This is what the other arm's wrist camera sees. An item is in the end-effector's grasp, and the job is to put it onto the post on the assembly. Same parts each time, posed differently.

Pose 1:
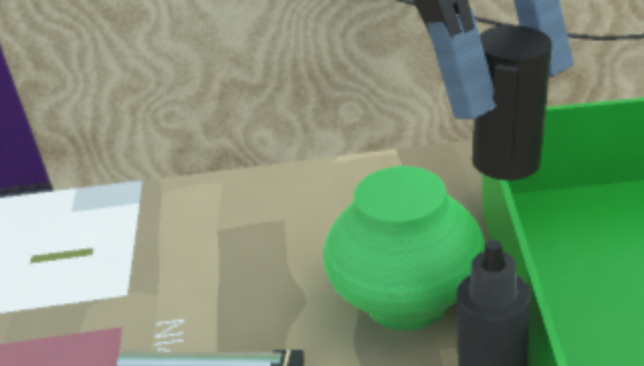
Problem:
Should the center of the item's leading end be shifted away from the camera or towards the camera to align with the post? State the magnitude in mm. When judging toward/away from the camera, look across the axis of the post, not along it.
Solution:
away, 2.8 mm

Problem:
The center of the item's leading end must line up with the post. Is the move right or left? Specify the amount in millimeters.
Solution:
left, 3.1 mm

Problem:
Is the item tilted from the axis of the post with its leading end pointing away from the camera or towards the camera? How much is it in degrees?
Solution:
towards, 1°

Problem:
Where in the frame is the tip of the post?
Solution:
[493, 244]

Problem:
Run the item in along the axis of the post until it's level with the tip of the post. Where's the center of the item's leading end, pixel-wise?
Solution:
[504, 251]

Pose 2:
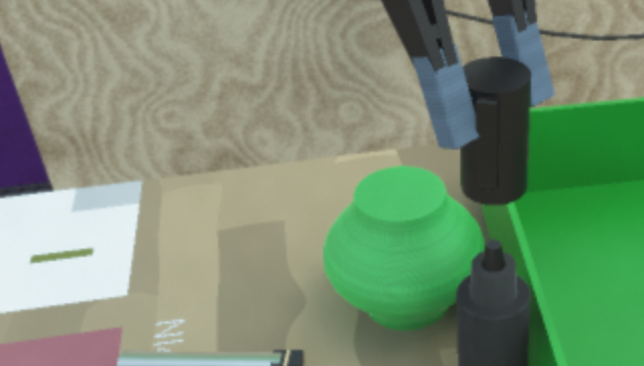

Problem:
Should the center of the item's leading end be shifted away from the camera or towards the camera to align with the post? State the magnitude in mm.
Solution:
0.0 mm

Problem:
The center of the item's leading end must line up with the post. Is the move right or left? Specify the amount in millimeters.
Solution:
0.0 mm

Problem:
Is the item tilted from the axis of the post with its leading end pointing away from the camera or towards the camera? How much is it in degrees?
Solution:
0°

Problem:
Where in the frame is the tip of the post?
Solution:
[493, 244]

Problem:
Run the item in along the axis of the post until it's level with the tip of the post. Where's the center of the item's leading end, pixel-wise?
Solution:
[493, 244]

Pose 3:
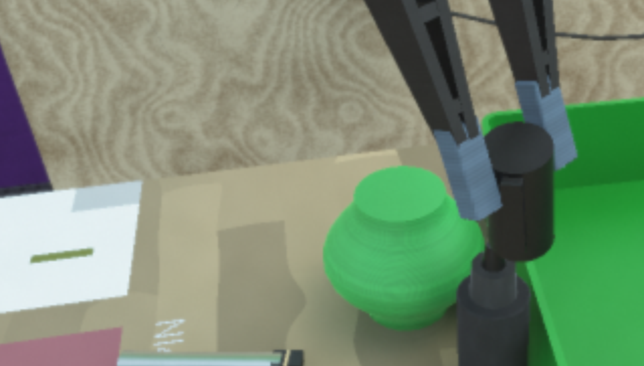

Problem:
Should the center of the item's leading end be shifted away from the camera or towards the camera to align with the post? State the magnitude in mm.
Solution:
away, 7.1 mm

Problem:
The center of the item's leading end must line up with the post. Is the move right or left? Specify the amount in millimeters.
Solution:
left, 7.5 mm

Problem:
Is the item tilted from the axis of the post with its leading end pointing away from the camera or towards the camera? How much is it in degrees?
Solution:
away, 11°

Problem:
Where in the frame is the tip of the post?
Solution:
[493, 244]

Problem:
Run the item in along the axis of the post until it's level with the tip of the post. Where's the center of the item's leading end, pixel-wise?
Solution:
[520, 261]

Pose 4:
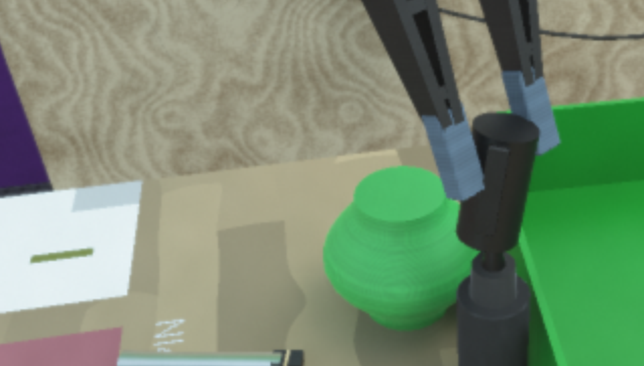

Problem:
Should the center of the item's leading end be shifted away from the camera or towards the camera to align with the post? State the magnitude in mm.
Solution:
towards, 0.1 mm

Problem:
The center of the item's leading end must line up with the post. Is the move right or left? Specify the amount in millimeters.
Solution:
right, 1.9 mm

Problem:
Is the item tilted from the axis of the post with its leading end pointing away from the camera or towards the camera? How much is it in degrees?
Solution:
towards, 7°

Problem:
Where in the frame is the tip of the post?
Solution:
[493, 244]

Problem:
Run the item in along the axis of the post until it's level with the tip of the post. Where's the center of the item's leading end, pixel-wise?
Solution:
[486, 244]
